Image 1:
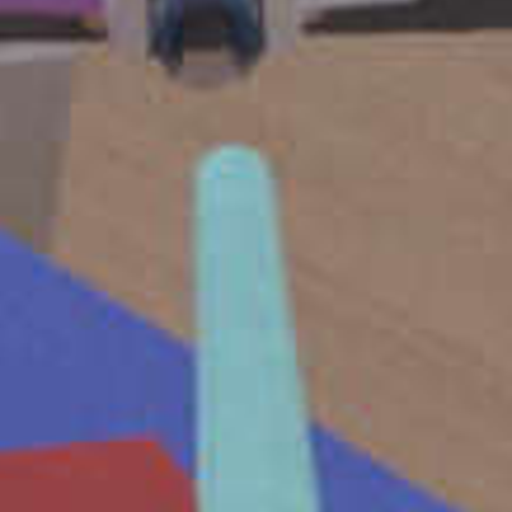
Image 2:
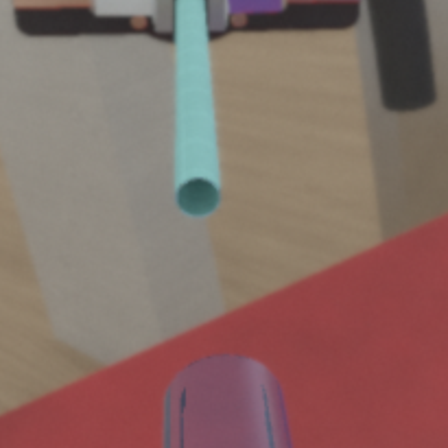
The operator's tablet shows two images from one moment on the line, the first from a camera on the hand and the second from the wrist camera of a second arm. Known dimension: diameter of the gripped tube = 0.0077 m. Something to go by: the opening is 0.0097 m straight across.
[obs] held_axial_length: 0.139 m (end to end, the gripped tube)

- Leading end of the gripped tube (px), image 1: x=232, y=182
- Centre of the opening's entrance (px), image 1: x=208, y=40
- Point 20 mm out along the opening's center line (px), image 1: x=211, y=92
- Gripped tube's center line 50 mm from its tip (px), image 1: x=248, y=380
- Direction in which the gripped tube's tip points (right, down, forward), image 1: [-0.02, -0.27, 0.96]
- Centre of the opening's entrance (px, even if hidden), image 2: x=223, y=403
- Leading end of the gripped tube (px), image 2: x=198, y=197
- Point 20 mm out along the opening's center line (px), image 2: x=215, y=308
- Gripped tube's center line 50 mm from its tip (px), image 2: x=193, y=85
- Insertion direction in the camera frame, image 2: [0.06, 0.34, -0.94]
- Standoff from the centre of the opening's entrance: 52.1 mm
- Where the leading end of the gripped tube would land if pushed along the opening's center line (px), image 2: x=209, y=391
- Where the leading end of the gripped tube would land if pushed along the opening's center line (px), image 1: x=220, y=27
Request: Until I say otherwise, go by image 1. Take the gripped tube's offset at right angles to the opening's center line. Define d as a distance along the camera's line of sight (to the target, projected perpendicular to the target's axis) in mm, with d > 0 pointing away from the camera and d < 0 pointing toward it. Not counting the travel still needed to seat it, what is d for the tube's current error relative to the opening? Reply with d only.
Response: -1.6
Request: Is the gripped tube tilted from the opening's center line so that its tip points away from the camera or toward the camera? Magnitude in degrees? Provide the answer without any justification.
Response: Away, 5°
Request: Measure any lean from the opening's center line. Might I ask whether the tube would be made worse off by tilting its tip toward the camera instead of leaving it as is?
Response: No
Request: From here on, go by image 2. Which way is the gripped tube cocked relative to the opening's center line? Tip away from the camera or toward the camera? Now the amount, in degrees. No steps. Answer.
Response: Away, 5°
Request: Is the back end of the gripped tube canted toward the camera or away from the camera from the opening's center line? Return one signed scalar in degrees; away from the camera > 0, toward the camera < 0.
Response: -5
